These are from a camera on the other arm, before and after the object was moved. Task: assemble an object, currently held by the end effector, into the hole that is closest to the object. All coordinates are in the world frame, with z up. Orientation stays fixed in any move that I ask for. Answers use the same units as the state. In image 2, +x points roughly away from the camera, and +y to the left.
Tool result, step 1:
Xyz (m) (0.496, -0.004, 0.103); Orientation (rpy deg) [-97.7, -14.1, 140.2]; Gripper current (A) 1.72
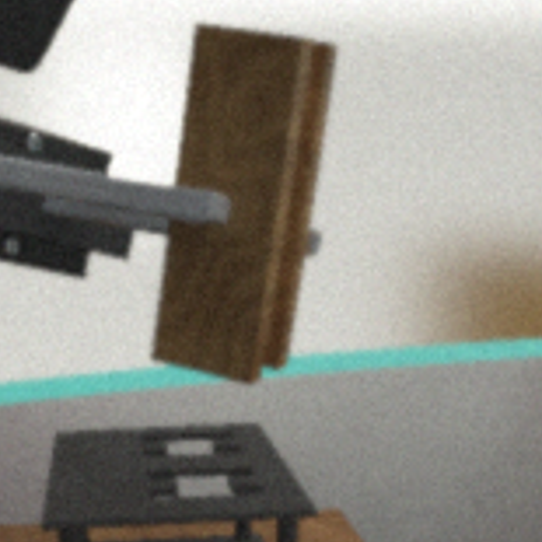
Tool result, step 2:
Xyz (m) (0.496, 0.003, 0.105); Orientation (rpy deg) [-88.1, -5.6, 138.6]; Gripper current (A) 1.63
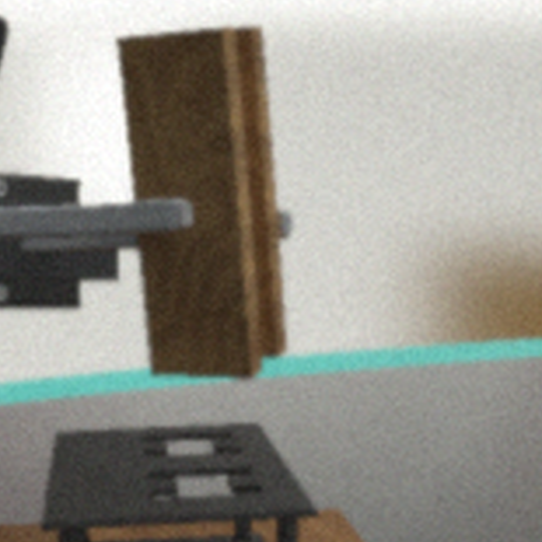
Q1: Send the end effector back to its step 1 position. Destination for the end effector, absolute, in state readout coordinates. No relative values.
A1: (0.496, -0.004, 0.103)
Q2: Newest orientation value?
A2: [-88.1, -5.6, 138.6]
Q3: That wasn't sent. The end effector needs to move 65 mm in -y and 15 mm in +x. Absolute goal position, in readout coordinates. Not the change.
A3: (0.511, -0.062, 0.105)
